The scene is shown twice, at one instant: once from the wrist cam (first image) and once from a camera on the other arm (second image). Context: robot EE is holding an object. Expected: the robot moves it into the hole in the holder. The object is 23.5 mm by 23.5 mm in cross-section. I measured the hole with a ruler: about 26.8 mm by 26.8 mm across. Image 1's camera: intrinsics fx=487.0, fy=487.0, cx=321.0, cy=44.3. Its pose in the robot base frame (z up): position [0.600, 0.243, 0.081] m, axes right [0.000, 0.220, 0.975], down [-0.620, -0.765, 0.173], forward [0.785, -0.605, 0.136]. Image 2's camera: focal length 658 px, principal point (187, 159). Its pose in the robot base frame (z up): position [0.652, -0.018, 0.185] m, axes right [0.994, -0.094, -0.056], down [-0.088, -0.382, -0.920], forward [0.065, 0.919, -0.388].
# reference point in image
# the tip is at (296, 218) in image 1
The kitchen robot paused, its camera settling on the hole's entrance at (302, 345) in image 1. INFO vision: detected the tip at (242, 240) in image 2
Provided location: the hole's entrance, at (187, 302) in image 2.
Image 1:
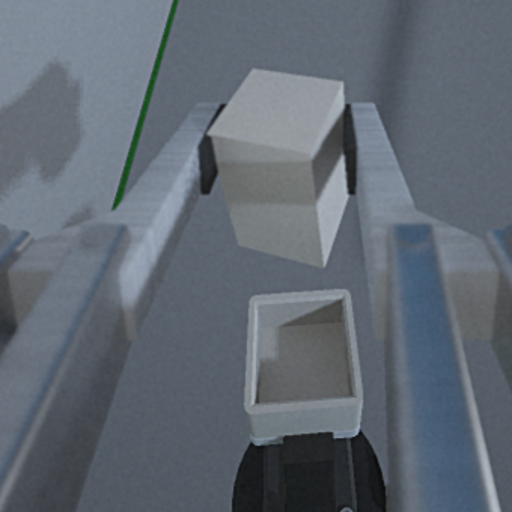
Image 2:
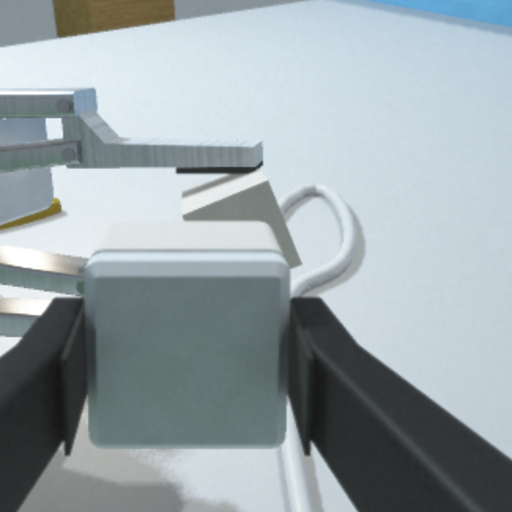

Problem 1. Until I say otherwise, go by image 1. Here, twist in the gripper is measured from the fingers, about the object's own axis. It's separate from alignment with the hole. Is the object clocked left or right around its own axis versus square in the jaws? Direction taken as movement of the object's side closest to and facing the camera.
Left
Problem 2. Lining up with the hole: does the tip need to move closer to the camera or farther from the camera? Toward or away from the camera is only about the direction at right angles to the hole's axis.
Closer
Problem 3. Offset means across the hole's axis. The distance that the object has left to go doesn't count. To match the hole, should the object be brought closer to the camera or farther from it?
Closer
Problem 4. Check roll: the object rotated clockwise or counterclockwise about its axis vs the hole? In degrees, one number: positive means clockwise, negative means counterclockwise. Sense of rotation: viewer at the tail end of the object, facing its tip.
22
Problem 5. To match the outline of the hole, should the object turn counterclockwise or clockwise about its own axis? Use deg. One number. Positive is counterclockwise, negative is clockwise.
22
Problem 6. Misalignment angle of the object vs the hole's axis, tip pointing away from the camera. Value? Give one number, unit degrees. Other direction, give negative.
0
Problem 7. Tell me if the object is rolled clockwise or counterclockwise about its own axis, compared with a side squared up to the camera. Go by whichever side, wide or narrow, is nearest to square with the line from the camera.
Clockwise
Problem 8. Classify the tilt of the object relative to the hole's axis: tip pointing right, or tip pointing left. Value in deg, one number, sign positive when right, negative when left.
4
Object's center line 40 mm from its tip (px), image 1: (278, 107)
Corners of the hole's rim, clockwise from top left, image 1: (257, 303), (342, 297), (353, 393), (254, 402)
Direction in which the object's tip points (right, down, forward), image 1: [0.07, 0.82, 0.56]
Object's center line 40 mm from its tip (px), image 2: (231, 211)
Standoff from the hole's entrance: 40 mm
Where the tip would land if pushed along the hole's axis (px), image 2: (259, 303)
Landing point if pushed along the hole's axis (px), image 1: (299, 298)
